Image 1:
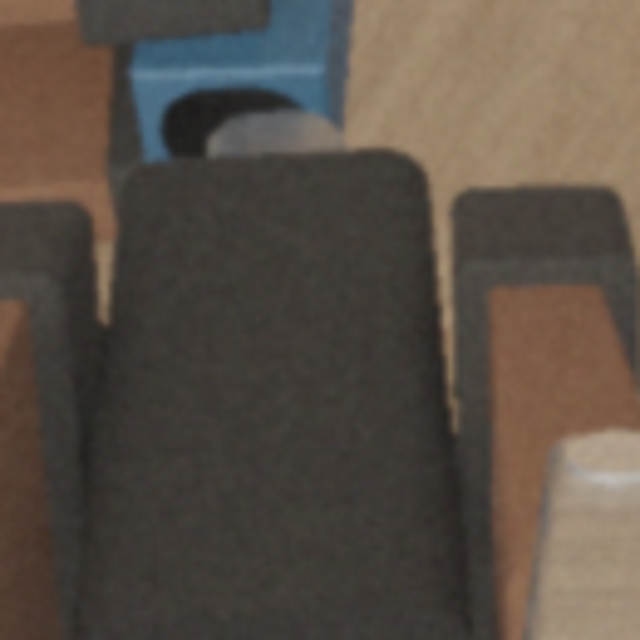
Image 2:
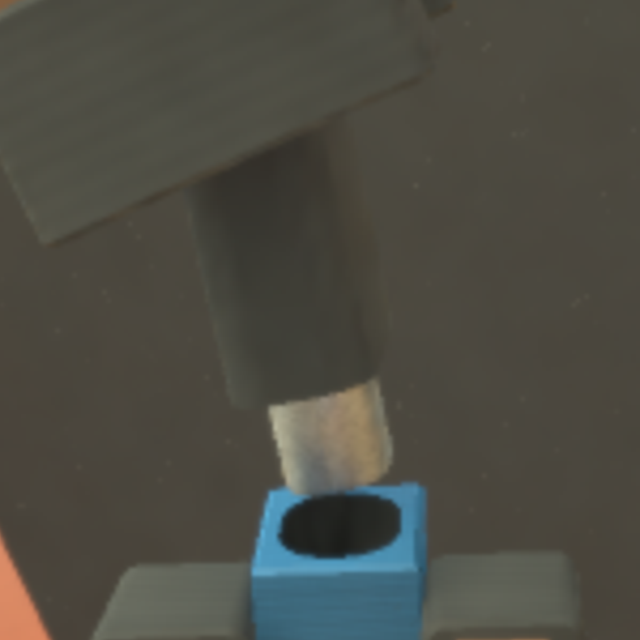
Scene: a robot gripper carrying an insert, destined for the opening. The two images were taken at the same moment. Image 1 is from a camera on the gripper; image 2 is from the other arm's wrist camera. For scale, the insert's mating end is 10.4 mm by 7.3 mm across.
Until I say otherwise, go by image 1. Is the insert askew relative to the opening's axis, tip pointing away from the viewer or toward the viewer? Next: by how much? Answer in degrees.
Away, 10.1°
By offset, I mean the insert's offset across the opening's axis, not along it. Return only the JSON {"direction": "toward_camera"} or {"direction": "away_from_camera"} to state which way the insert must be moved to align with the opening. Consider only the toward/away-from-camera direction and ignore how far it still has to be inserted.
{"direction": "away_from_camera"}
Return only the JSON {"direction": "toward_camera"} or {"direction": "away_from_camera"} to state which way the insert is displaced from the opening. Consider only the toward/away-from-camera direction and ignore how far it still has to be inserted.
{"direction": "toward_camera"}
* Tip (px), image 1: (276, 153)
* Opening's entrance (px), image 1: (235, 132)
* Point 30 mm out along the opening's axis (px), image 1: (194, 426)
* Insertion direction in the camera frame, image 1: [0.03, -0.69, 0.73]
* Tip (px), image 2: (341, 472)
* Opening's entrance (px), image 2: (340, 524)
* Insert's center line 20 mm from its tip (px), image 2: (280, 198)
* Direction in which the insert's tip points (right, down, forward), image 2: [0.18, 0.90, 0.39]
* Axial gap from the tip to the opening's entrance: 2.6 mm
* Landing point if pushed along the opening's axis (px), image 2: (343, 506)
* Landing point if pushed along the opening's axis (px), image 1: (279, 131)
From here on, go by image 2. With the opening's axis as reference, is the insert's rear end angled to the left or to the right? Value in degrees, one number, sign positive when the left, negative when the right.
+8.8
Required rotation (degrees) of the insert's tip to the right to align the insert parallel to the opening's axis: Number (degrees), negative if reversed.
-8.8
